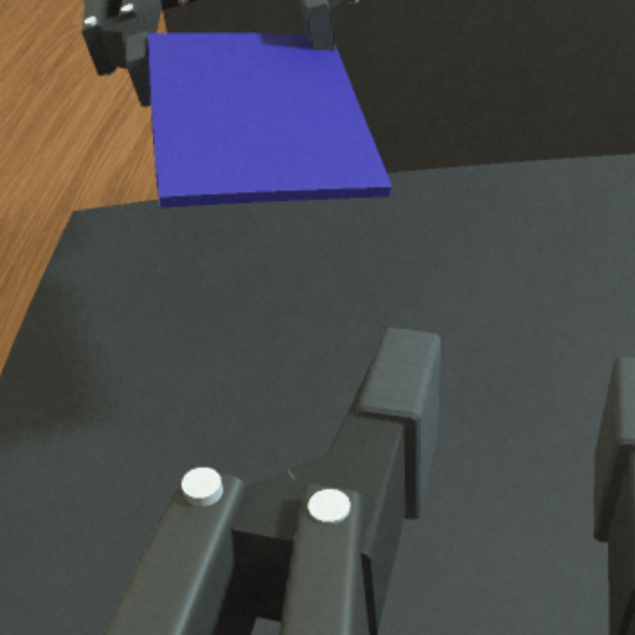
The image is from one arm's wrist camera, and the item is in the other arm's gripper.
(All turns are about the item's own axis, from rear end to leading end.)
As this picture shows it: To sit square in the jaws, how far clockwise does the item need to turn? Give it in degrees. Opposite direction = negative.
-19
